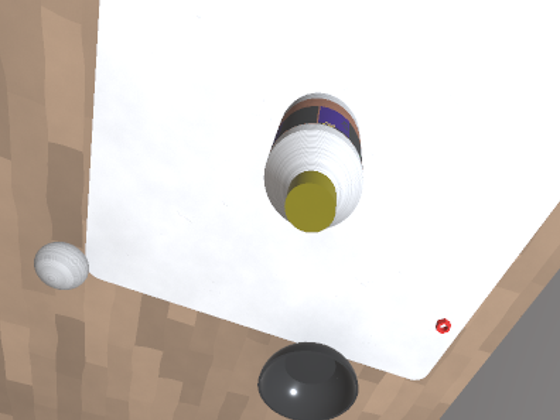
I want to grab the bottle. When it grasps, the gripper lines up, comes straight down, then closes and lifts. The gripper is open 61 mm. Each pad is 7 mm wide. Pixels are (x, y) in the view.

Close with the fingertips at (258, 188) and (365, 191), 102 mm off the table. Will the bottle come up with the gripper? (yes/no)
yes
